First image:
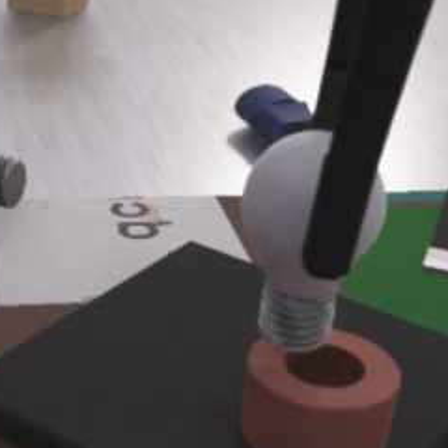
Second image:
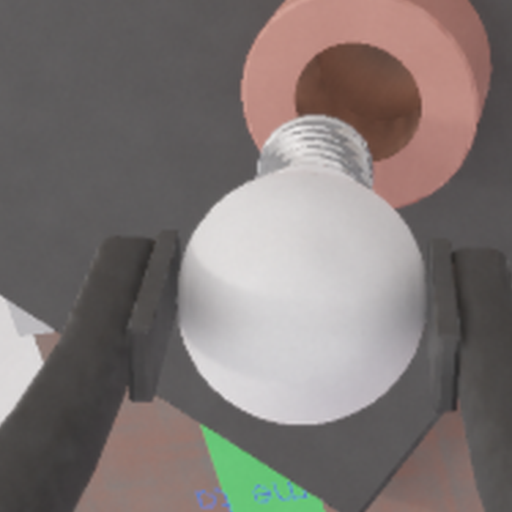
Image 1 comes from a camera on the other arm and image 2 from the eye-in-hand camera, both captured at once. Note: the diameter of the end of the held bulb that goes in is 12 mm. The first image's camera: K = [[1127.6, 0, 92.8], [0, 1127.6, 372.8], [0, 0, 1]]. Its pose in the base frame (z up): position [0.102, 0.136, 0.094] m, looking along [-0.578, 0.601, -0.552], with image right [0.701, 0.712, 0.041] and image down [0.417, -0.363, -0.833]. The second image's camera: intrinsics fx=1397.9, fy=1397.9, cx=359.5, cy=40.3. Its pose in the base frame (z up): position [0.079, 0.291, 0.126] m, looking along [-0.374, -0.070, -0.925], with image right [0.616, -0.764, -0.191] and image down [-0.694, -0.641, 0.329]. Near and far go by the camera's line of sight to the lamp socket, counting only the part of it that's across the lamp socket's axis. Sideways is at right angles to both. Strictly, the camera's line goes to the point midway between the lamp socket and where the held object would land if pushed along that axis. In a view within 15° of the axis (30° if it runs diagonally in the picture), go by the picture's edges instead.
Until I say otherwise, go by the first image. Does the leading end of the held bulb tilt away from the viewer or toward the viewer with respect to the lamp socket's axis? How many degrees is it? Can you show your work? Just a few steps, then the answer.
Leading end at (293, 330)
30 mm back along its center line: (316, 178)
If it were straight, that would be at (321, 162)
The difference has a component of 13.5 px toward the viewer
At about 2.58 px/mm, that's 13.5 / 2.58 = 5.2 mm
Its rear end leans asin(5.2 / 30) = 10° that way, so its leading end points away from the viewer
Final answer: 10 degrees away
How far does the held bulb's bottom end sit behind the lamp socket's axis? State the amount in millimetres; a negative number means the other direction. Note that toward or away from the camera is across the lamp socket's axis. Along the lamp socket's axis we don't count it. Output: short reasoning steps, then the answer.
The first image: leading end at (293, 330), lamp socket at (324, 365)
The second image: leading end at (316, 164), lamp socket at (357, 103)
Let g be the gap along the axis, d the offset away from the first image's camera, and s the offset to the right in the first image
s ≈ -5.9 mm
In the first image it looks 4.8 mm out along the axis: 0.85 g + 0.53 d + 0.01 s = 4.8
In the second image it looks -0.9 mm across the axis (right is positive): -0.95 d - 0.3 s = -0.9
Solving: g = 4.0 mm, d = 2.8 mm
Final answer: 2.8
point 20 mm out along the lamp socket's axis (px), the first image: (344, 257)
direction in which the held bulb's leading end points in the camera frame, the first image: [0.01, 0.73, 0.68]
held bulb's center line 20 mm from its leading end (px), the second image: (306, 262)
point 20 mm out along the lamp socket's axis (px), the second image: (315, 185)
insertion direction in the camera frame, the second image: [0.19, -0.33, 0.92]
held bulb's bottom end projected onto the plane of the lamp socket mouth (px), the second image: (325, 148)
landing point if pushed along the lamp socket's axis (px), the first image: (290, 350)
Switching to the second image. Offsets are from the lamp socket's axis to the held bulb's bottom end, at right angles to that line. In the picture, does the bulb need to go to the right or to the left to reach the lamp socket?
It needs to go to the right.
